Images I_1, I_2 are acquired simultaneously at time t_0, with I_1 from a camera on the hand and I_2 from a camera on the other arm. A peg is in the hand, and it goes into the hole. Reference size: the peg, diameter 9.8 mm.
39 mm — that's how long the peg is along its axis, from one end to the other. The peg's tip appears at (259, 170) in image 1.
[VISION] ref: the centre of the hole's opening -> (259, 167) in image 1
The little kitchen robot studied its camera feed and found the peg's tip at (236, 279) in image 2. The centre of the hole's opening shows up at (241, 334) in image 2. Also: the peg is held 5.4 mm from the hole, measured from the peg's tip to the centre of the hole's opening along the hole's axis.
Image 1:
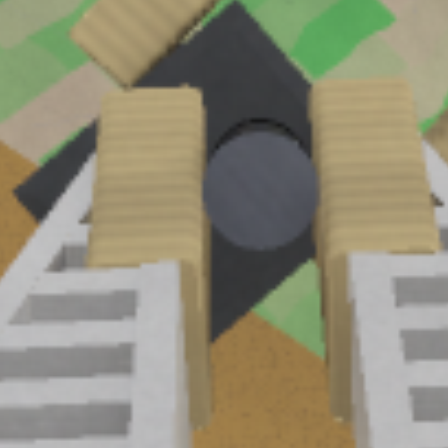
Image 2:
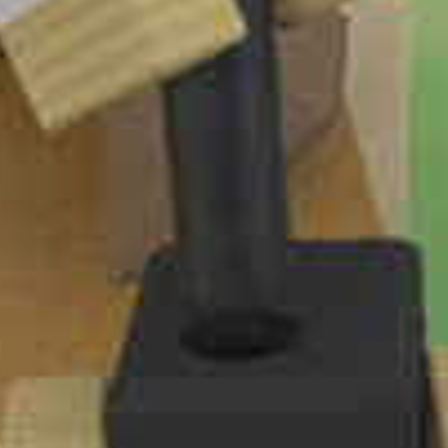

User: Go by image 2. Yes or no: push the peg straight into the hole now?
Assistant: Yes. It's lined up and straight, so guide it straight in.

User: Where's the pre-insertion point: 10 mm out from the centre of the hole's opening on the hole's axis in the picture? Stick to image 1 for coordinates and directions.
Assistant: (260, 171)

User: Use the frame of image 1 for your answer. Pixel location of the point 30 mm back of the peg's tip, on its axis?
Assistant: (260, 184)

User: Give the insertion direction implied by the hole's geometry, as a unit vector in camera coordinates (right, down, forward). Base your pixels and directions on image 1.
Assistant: [-0.01, -0.01, 1.00]

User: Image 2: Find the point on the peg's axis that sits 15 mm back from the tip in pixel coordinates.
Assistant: (222, 114)

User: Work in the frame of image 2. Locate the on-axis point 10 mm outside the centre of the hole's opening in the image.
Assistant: (232, 229)

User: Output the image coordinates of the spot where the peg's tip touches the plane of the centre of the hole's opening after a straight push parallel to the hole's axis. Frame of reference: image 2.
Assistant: (241, 334)

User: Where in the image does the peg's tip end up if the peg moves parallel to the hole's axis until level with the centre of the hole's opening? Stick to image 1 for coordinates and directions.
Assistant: (259, 167)
